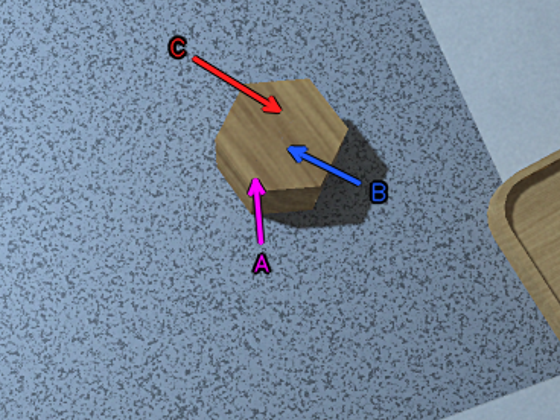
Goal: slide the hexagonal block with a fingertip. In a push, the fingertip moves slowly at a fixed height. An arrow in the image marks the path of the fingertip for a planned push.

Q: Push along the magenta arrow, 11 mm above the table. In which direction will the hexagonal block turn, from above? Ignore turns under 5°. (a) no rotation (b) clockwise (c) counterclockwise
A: b
